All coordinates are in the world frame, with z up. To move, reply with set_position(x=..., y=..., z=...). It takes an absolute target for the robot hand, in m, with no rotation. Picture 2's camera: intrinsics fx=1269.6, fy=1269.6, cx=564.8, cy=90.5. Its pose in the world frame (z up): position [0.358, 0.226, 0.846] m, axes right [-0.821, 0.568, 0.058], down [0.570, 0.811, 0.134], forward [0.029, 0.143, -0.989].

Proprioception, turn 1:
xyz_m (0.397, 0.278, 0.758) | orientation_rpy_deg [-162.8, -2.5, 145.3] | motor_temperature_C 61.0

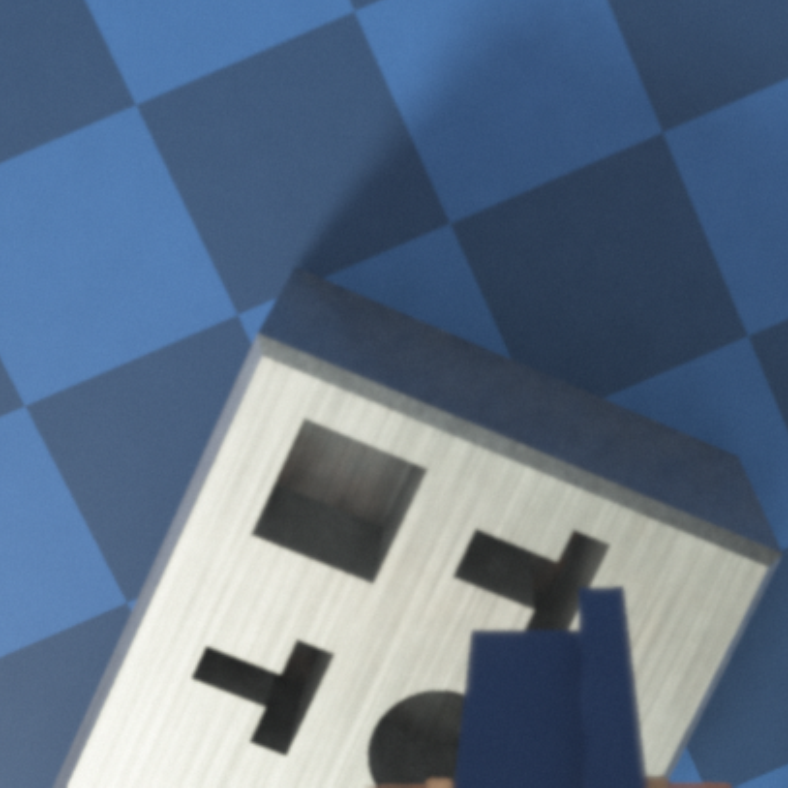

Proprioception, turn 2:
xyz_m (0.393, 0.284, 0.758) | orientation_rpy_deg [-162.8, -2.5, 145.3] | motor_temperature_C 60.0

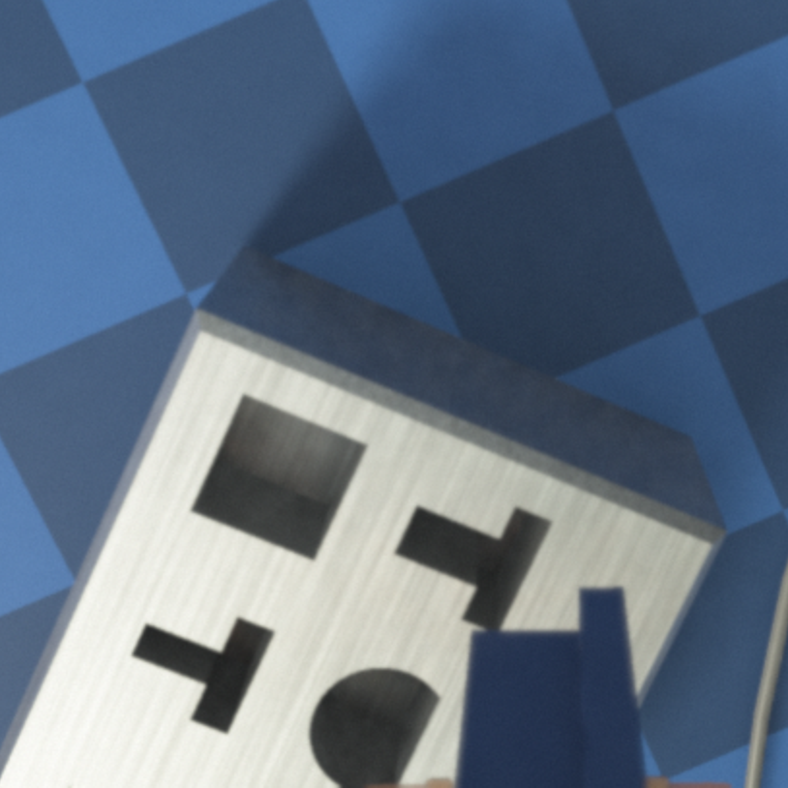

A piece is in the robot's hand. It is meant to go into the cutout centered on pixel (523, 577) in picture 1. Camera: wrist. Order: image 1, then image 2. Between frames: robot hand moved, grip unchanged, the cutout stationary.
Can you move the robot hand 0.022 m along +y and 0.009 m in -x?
set_position(x=0.384, y=0.306, z=0.758)
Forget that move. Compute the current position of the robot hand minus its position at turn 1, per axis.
(-0.004, 0.006, 0.000)
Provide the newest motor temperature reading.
60.0 C
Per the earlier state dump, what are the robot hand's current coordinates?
(0.393, 0.284, 0.758)
